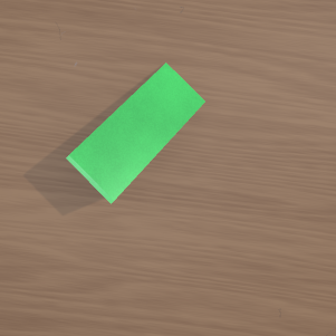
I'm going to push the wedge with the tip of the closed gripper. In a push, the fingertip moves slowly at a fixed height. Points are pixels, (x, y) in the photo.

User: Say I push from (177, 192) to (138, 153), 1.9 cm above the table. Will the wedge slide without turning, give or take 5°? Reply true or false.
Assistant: true
